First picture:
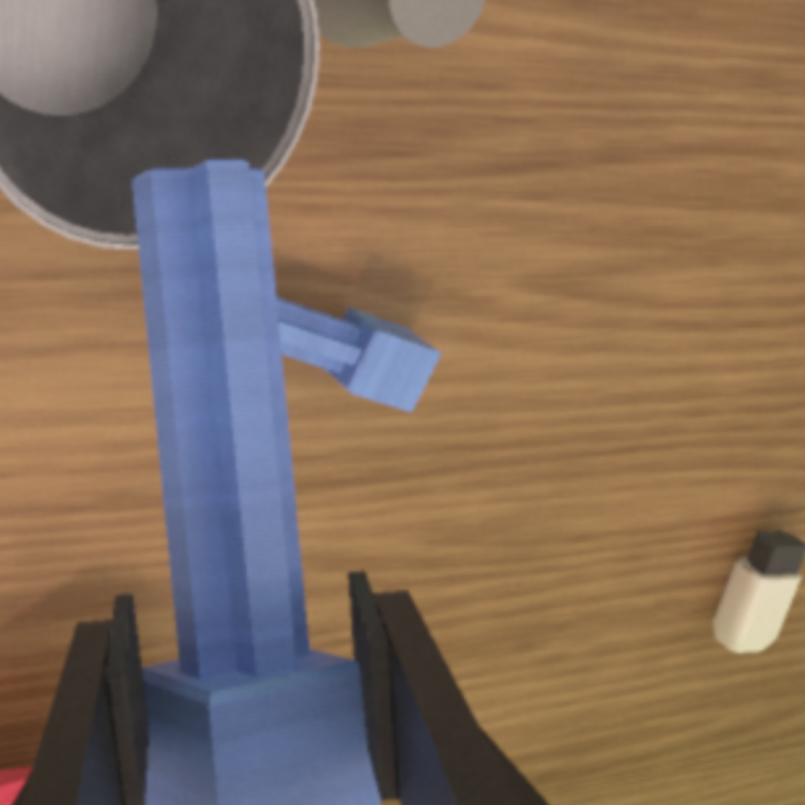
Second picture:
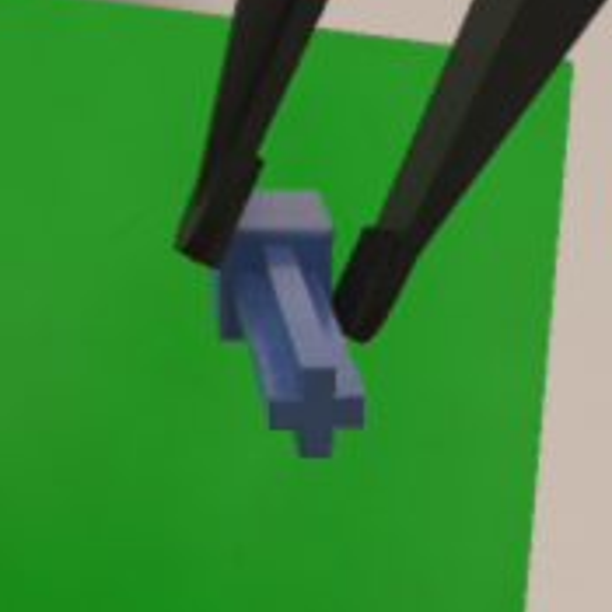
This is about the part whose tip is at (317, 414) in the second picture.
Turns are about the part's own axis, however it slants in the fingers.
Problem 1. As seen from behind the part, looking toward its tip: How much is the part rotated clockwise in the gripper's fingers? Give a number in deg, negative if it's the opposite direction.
+28
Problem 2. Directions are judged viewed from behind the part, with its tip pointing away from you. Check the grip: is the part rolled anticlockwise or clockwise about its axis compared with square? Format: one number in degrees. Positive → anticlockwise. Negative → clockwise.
-28
